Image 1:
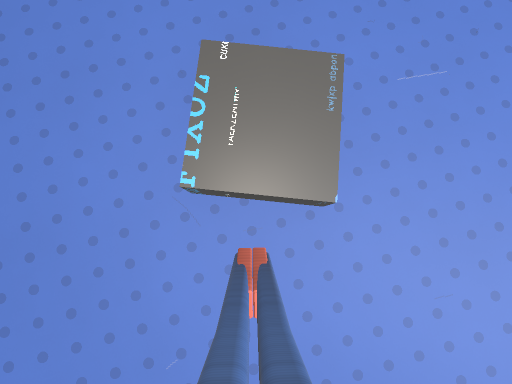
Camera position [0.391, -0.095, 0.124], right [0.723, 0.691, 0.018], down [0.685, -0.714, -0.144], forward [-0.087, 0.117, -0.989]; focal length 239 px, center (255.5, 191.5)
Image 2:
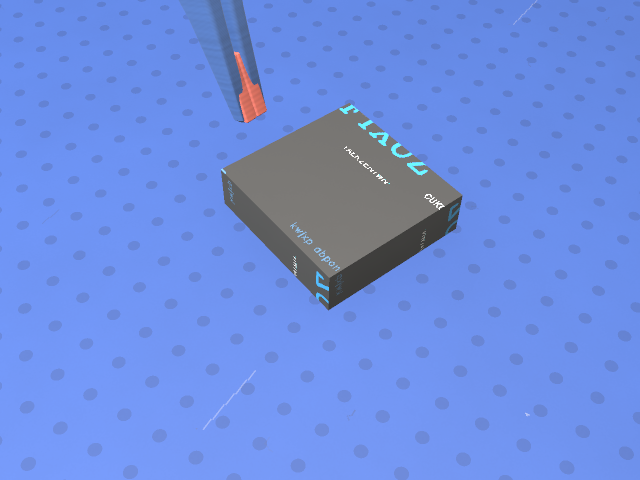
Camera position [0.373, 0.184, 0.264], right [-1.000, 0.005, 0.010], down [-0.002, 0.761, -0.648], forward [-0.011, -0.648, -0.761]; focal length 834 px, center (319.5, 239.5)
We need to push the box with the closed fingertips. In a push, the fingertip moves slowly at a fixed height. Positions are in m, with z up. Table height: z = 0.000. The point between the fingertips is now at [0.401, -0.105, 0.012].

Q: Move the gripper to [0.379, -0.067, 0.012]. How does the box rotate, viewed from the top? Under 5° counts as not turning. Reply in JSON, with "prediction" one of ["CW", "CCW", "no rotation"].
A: {"prediction": "CCW"}

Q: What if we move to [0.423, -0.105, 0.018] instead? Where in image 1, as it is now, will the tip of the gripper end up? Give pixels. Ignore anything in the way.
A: [289, 297]

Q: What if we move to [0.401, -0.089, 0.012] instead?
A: [275, 232]

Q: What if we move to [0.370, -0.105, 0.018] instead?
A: [201, 210]

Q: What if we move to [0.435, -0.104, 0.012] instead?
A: [310, 311]

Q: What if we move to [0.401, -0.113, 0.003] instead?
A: [240, 268]
